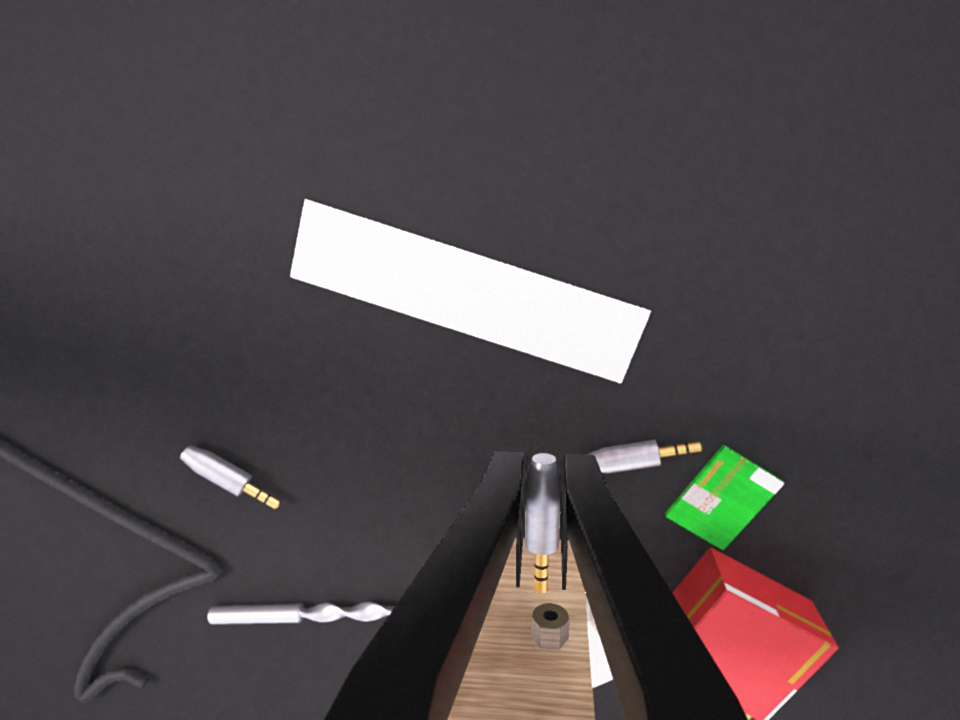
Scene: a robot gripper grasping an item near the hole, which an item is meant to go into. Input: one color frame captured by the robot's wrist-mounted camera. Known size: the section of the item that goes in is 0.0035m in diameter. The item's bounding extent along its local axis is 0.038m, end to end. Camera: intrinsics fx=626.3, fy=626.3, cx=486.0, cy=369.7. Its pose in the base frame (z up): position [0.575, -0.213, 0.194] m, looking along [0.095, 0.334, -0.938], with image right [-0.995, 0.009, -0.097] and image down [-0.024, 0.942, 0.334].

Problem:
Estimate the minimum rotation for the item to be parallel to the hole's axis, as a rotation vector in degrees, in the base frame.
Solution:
[0, 0, 0]
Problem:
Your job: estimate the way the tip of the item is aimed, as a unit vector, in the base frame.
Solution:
[0.00, 1.00, 0.00]
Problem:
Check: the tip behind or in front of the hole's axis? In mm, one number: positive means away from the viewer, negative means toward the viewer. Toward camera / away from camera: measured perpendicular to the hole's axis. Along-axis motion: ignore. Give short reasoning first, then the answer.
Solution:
Tip at x=540, y=590, hole at x=550, y=615
Gap along the axis ≈ 7.3 mm
Pushed straight in, it lands at x=540, y=613
Its miss has a component of 1.5 px away from the viewer
Scale that way ≈ 2.67 px/mm
Offset = 1.5 / 2.67 = 0.6 mm
Final answer: 0.6
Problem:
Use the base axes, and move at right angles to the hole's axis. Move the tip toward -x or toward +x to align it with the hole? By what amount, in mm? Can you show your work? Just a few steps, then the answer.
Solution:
Move to the right ≈ 2.7 mm, along [-1.00, 0.00, 0.01]
Move away from the viewer ≈ -0.5 mm, along [-0.01, 0.00, -1.00]
x: 2.7 × -1.0 + -0.5 × -0.01 = -2.7 mm
Final answer: -x, 2.7 mm
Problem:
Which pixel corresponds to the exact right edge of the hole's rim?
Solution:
x=558, y=616
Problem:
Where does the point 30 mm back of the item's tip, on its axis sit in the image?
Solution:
x=543, y=488
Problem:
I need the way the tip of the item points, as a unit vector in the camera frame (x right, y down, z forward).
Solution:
[0.01, 0.94, 0.33]
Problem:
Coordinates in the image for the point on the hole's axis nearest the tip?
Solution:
x=551, y=592
